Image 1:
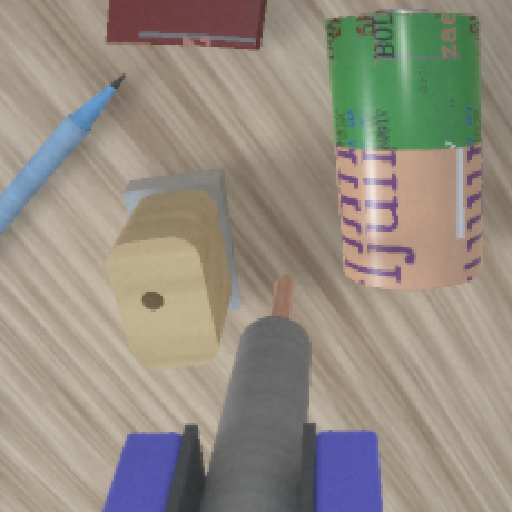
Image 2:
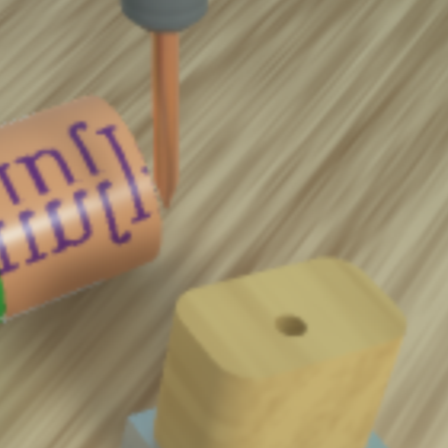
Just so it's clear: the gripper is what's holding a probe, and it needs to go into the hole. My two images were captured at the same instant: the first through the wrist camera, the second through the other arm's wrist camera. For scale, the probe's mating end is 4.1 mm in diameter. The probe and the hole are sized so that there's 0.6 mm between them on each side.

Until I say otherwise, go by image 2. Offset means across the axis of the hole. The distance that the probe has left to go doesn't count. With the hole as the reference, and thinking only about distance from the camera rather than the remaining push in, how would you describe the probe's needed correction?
Closer to the camera
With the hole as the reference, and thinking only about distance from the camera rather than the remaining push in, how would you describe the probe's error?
Further from the camera than the target
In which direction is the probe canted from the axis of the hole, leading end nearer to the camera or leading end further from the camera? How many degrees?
Further, 4.4°
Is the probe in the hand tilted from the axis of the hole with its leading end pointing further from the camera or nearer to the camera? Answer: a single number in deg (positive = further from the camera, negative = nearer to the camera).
4.4
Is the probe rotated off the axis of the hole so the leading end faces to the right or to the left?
Right
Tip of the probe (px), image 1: [286, 274]
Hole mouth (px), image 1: [152, 300]
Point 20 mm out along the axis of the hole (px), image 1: [133, 351]
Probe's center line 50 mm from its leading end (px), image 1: [269, 385]
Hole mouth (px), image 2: [290, 325]
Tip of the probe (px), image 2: [166, 208]
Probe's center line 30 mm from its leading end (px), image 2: [164, 49]
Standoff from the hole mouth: 1.3 mm
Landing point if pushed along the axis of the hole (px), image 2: [165, 214]
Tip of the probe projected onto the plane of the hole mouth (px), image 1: [287, 271]
